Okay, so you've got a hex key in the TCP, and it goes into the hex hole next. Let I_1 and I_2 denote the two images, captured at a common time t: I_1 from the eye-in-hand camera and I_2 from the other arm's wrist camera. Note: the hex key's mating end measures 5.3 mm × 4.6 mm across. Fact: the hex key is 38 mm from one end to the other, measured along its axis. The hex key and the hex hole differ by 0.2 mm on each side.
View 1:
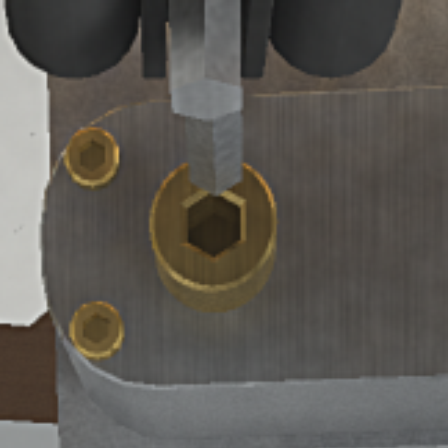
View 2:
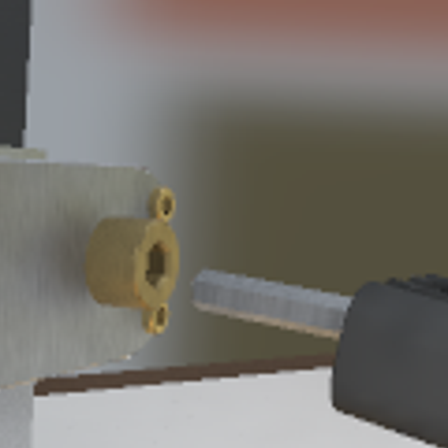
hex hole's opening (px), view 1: (213, 222)
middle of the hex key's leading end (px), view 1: (215, 167)
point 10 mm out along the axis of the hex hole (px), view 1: (210, 181)
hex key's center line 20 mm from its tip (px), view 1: (209, 37)
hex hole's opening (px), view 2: (158, 265)
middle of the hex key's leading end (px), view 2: (198, 288)
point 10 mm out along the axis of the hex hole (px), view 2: (227, 271)
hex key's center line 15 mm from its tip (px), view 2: (306, 310)
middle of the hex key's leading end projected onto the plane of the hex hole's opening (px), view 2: (155, 284)
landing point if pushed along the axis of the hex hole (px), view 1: (217, 193)

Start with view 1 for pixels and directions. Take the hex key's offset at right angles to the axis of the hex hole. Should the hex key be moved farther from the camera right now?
No

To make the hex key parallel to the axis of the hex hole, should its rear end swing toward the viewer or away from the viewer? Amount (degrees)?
toward, 5°
